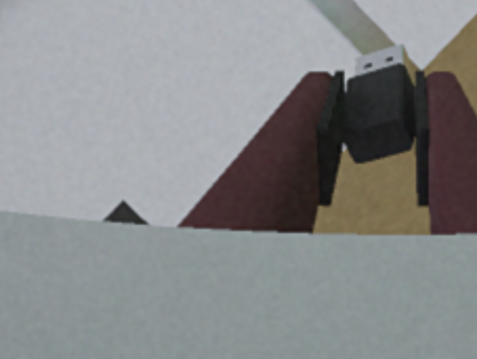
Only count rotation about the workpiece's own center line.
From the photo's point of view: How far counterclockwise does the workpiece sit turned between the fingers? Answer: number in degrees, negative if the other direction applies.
20
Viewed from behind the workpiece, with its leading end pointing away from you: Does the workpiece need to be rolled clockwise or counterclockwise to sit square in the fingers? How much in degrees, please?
Clockwise, 20°
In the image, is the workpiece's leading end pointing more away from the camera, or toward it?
Away
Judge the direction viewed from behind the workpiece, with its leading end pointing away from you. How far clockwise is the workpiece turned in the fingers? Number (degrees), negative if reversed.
-20
